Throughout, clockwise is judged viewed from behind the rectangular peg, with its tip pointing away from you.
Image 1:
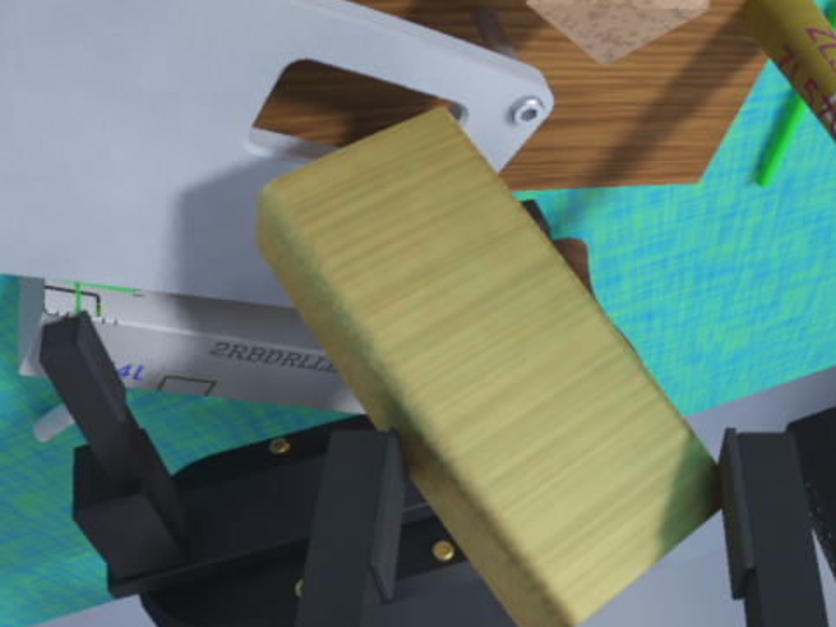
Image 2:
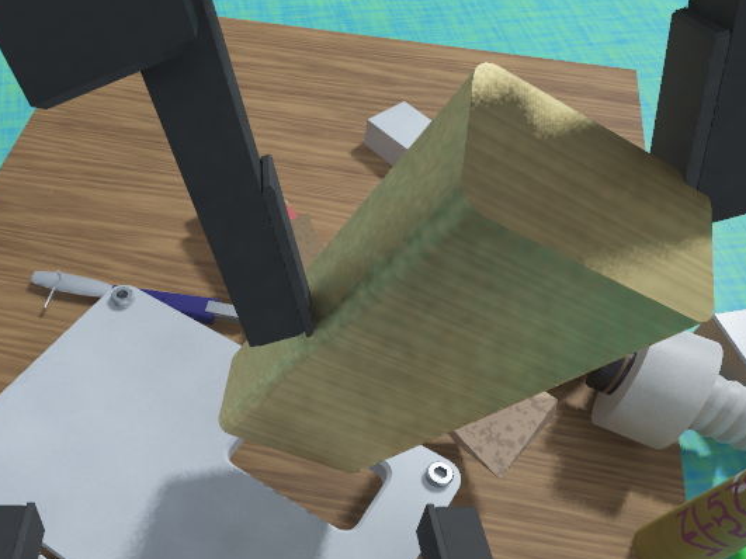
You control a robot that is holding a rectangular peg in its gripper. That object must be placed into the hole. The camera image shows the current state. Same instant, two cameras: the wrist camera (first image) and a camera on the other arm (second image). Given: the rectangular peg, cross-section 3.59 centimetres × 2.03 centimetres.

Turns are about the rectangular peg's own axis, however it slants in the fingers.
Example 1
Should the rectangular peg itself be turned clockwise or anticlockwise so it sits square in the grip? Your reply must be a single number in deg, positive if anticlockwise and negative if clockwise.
23
